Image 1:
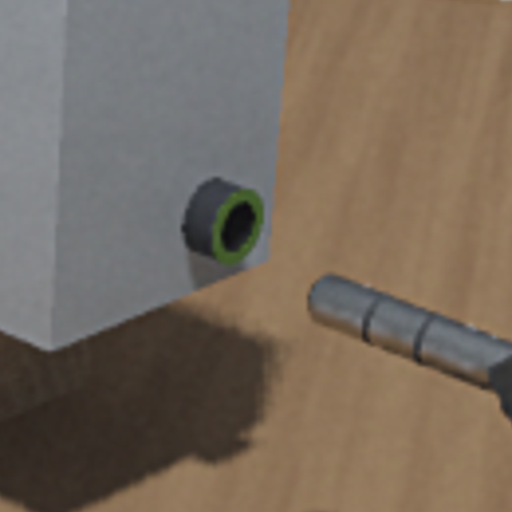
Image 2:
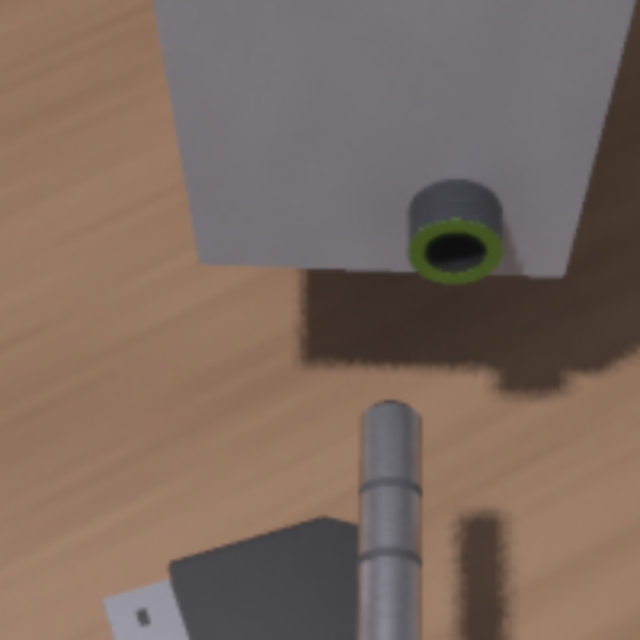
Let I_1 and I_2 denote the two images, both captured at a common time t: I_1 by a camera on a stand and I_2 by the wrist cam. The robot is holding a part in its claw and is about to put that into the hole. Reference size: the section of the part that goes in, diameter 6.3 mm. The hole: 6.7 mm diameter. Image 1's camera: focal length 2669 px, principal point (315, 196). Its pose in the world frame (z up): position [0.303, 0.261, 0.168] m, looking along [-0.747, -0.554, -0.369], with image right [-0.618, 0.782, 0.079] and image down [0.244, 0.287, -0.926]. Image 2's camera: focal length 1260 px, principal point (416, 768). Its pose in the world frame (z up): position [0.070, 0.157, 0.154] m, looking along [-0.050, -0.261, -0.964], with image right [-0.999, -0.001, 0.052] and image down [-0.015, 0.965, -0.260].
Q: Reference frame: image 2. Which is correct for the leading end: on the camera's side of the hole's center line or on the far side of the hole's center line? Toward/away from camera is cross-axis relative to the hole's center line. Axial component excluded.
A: far side
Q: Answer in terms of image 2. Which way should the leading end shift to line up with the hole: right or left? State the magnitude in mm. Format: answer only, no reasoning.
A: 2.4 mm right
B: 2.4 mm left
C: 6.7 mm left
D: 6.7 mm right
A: D
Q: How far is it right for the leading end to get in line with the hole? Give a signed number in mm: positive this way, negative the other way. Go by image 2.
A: +6.7
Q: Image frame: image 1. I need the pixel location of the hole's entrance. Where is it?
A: (238, 226)
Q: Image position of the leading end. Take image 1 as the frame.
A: (318, 295)
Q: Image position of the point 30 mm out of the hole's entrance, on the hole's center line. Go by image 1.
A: (431, 300)
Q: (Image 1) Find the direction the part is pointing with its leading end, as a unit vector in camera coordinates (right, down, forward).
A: [-0.78, -0.29, 0.55]
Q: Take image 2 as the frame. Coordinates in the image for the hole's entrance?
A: (455, 252)
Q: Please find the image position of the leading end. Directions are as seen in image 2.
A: (390, 412)
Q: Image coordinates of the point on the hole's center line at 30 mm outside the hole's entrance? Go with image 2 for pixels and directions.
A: (457, 512)
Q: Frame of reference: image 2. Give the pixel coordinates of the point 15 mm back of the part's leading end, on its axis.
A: (389, 547)
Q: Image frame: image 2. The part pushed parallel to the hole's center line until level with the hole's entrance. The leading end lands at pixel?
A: (392, 258)
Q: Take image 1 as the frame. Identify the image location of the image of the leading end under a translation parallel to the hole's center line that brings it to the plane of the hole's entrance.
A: (203, 250)
